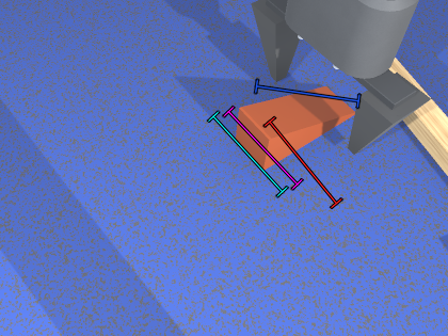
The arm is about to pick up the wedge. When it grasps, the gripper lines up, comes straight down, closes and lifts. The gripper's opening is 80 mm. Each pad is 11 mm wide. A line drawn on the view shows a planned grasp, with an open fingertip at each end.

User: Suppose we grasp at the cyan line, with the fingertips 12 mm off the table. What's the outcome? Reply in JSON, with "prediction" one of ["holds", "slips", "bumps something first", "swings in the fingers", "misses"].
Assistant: {"prediction": "holds"}
